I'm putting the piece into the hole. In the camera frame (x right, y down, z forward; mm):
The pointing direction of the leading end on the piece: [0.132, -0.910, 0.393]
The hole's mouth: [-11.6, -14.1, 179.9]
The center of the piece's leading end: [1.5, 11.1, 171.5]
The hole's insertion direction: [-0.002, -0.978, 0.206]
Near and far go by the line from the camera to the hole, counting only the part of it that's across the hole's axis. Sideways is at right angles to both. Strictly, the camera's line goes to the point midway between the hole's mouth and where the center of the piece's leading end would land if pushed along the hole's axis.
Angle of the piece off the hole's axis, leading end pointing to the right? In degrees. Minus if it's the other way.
+8.0
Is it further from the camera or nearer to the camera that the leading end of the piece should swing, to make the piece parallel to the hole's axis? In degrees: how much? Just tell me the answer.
nearer, 11.2°
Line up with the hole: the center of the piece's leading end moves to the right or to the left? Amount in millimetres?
left, 13.0 mm
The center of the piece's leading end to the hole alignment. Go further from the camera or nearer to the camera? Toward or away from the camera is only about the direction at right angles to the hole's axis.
further
